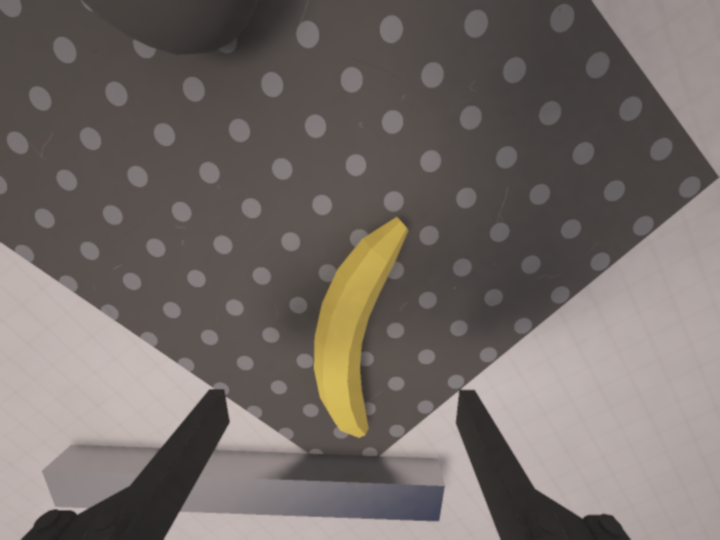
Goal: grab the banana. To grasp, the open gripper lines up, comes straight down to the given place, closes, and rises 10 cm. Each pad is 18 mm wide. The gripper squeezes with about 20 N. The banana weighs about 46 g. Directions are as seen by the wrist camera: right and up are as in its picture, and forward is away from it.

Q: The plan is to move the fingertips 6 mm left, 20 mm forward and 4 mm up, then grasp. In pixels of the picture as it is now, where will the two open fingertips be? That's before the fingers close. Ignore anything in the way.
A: [233, 378] and [431, 379]

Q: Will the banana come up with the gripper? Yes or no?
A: No

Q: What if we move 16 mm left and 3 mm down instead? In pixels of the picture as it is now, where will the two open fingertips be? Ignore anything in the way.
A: [189, 412] and [419, 413]

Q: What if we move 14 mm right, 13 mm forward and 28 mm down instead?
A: [269, 451] and [476, 452]
